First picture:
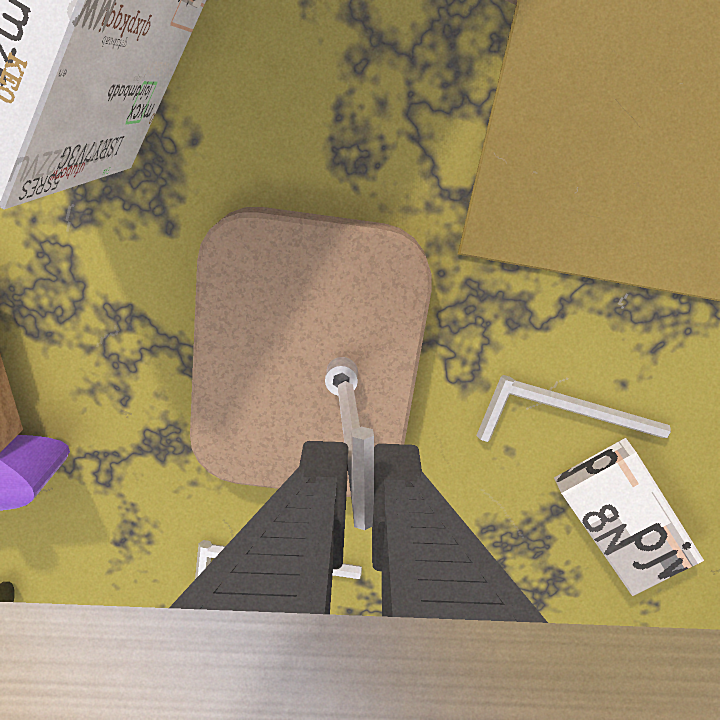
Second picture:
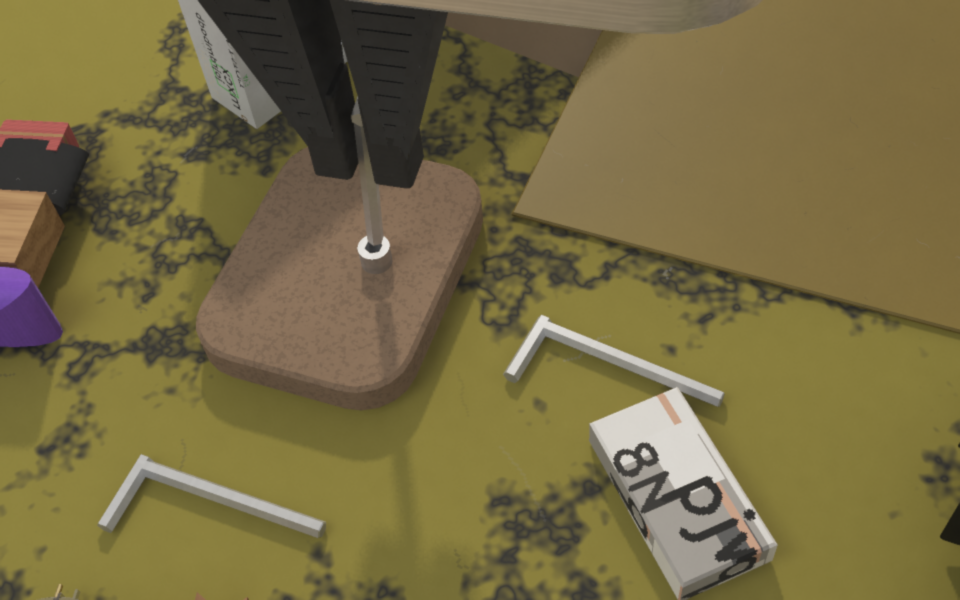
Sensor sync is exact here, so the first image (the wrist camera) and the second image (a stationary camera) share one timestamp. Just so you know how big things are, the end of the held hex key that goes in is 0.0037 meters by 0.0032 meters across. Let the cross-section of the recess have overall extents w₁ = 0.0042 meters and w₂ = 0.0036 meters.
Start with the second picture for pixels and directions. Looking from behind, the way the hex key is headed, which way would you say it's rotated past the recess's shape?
Counterclockwise.

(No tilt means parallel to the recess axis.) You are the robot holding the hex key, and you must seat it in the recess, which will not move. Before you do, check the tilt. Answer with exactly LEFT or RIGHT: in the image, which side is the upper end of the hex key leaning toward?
RIGHT

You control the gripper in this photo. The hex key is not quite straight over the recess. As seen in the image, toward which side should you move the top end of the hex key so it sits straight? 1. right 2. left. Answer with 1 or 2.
2

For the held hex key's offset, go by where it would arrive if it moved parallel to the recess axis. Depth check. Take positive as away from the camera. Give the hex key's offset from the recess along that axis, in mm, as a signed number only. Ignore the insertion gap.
-0.7

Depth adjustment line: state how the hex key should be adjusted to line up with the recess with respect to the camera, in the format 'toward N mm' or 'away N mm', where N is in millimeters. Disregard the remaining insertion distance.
away 0.7 mm

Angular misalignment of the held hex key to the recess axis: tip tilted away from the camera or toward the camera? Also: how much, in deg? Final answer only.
away, 6 degrees

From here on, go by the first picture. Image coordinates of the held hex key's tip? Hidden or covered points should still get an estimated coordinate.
x=345, y=388

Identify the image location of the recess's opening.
x=341, y=381

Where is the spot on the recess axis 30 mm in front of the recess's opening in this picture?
x=335, y=448

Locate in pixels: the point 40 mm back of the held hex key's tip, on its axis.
x=362, y=502

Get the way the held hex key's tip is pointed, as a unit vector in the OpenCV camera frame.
[-0.09, -0.43, 0.90]

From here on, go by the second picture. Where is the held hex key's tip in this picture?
x=375, y=239

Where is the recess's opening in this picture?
x=373, y=246

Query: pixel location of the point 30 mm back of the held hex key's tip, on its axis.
x=366, y=154

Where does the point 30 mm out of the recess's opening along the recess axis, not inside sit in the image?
x=352, y=154

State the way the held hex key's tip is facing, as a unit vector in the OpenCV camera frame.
[-0.02, 0.52, 0.85]

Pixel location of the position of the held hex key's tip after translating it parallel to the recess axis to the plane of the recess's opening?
x=377, y=248

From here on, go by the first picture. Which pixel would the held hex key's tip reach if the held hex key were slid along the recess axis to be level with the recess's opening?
x=345, y=382

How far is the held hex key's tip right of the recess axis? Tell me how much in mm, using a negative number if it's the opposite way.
1.0

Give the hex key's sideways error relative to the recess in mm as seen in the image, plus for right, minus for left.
+1.0 mm
